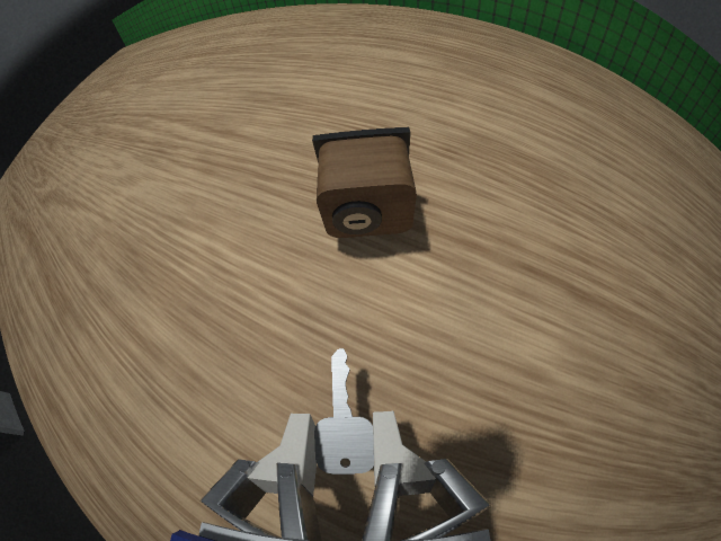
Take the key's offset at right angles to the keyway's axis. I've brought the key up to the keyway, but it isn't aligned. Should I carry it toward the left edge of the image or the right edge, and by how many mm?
The right edge, 9.1 mm
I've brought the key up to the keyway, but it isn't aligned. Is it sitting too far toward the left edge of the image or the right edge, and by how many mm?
The left edge, 9.1 mm
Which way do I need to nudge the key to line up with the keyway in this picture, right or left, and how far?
Right, 9.1 mm
